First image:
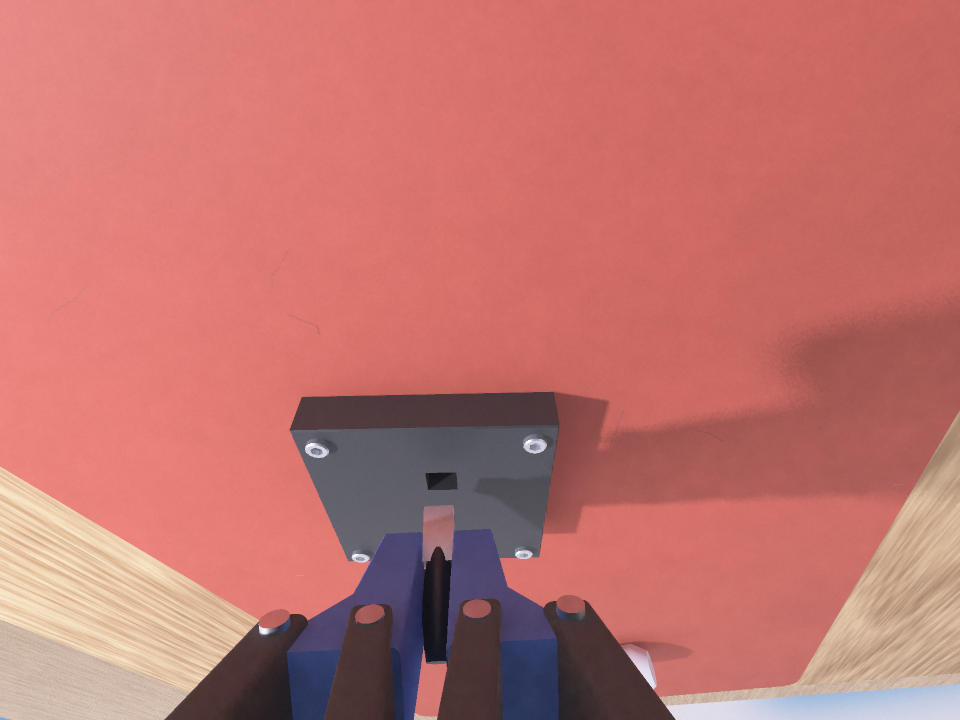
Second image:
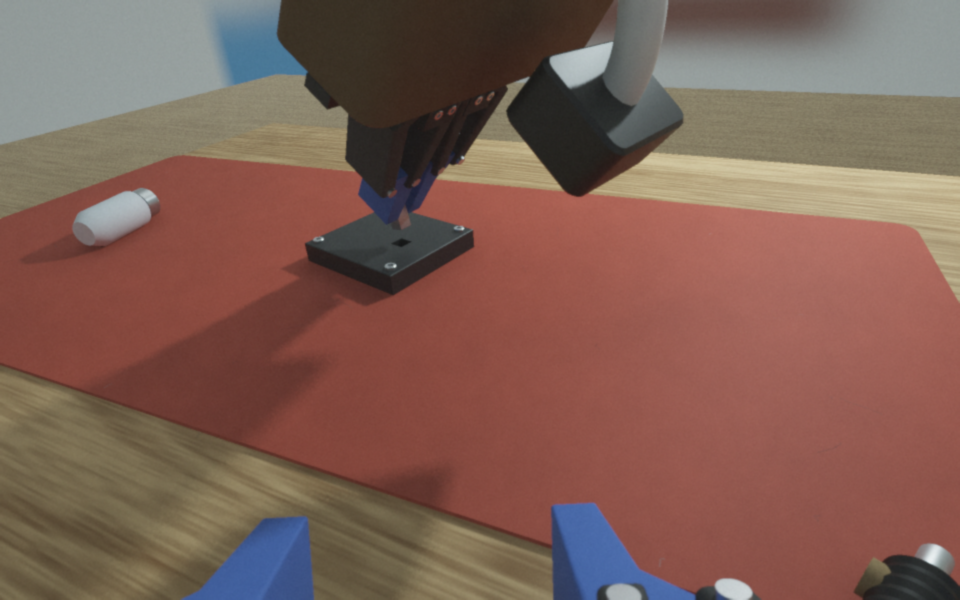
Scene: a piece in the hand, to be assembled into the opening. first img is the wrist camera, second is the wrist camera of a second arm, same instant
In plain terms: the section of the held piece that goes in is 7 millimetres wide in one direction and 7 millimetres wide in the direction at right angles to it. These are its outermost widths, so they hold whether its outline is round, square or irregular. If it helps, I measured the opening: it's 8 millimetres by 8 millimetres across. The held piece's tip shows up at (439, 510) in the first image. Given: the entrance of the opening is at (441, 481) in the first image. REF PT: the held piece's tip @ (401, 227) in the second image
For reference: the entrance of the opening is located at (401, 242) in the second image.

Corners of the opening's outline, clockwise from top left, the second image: (390, 243), (401, 238), (412, 241), (401, 247)
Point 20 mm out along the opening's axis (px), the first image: (437, 557)
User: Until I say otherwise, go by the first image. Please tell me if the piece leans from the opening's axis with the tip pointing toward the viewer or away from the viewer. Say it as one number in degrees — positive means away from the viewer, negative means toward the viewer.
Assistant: -11
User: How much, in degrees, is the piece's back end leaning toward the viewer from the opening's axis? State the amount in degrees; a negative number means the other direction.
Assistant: -11
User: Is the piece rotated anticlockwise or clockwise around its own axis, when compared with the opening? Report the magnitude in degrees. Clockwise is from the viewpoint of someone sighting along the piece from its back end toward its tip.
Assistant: 0°
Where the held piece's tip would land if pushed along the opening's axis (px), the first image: (441, 477)
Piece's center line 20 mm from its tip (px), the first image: (438, 601)
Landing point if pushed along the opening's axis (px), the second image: (404, 243)
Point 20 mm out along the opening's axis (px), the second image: (396, 207)
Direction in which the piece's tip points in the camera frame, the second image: [0.21, 0.88, 0.43]
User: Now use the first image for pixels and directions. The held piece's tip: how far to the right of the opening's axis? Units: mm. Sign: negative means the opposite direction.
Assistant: 0
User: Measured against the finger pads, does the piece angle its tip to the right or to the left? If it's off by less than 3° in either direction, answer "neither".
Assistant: neither
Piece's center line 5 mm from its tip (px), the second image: (399, 218)
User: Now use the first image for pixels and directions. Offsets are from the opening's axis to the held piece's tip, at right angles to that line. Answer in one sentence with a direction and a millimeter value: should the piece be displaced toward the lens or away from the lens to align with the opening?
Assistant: It should be displaced 2 mm away from the lens.
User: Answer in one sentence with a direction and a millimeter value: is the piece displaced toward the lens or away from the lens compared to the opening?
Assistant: It is displaced 2 mm toward the lens.
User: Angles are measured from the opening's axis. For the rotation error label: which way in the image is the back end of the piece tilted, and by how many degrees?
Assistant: Right, 3°
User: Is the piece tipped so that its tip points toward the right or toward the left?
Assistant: Its tip points toward the left.
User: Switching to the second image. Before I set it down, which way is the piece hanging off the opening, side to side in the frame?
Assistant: Right
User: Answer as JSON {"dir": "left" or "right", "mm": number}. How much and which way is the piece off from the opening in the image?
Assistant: {"dir": "right", "mm": 1}
